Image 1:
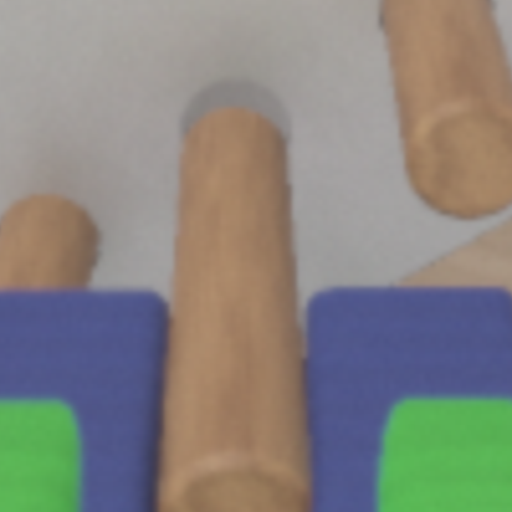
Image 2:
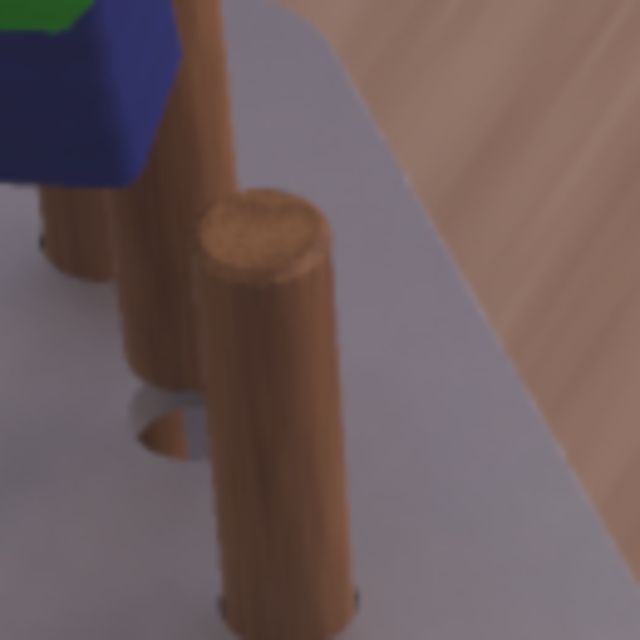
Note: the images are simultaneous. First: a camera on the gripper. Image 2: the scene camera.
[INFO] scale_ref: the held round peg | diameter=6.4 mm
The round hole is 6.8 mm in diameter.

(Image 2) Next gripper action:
It's lined up and straight, so push it straight in.
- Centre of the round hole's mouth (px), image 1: x=236, y=130
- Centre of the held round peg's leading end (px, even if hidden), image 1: x=234, y=155
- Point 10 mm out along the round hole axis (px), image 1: x=232, y=196
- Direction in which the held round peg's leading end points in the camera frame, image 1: [-0.02, -0.41, 0.91]
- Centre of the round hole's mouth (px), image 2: x=194, y=413
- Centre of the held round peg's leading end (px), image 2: x=188, y=353
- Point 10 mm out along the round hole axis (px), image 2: x=179, y=261
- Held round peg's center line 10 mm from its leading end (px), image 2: x=173, y=201
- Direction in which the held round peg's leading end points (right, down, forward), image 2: [0.00, 0.60, 0.80]
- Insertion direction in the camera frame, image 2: [-0.01, 0.62, 0.79]
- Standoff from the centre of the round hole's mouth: 0.004 m
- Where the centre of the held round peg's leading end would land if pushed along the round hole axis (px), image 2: x=194, y=413
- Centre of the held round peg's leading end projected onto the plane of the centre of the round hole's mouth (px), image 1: x=235, y=130
